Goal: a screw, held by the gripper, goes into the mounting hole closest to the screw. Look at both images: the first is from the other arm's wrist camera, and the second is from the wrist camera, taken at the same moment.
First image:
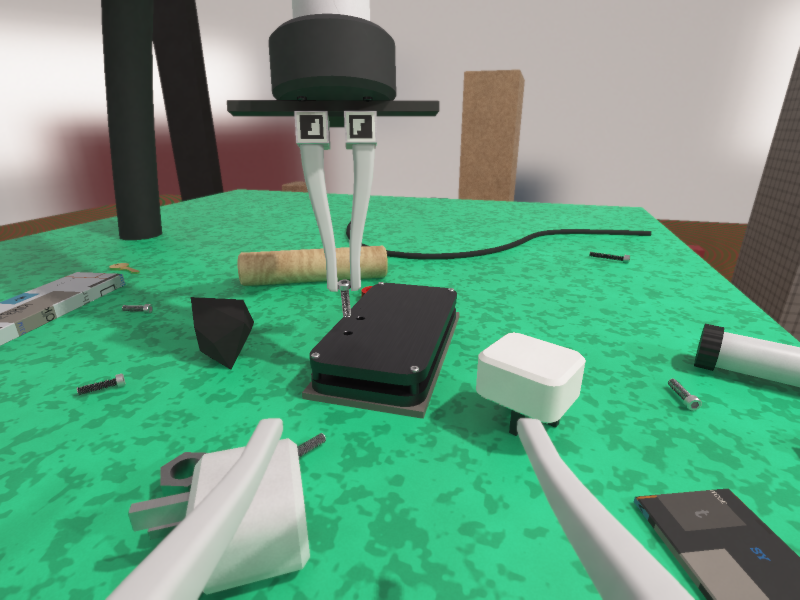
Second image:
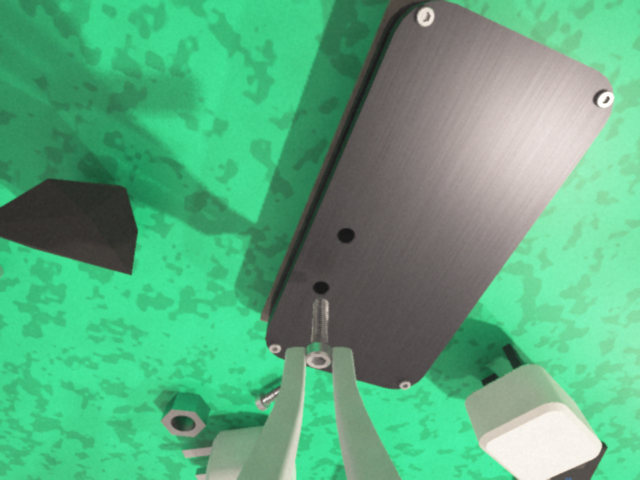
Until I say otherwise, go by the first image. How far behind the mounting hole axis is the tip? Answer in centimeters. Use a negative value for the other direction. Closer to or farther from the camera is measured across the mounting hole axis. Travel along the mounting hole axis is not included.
0.20
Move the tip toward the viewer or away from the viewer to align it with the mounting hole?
toward
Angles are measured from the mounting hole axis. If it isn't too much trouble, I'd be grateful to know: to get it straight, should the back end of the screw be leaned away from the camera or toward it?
Away
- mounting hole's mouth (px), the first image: (347, 332)
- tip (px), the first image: (347, 315)
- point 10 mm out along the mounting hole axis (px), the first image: (347, 318)
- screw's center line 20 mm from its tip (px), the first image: (344, 286)
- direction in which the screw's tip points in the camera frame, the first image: [0.02, 0.87, 0.49]
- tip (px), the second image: (321, 303)
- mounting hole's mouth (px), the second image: (320, 288)
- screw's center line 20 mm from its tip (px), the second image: (319, 353)
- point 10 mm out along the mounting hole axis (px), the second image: (321, 306)
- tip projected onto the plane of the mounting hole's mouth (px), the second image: (321, 283)
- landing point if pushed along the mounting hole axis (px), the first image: (347, 331)
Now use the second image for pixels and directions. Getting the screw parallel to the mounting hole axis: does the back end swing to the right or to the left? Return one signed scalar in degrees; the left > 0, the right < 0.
-2.1
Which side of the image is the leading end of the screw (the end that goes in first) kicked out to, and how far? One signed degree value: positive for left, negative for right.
-2.1°
